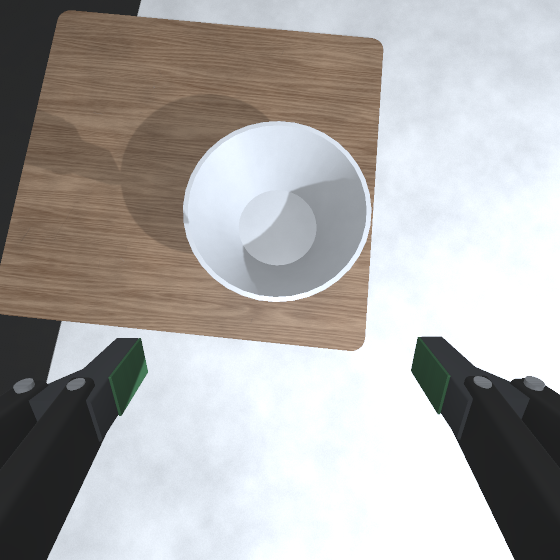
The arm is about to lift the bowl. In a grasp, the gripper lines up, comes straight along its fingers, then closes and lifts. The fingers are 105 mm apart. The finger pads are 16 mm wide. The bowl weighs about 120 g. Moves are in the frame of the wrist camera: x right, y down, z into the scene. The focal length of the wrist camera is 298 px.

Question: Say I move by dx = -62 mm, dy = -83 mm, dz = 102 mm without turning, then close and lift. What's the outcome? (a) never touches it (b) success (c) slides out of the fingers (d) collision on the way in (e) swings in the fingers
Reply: e
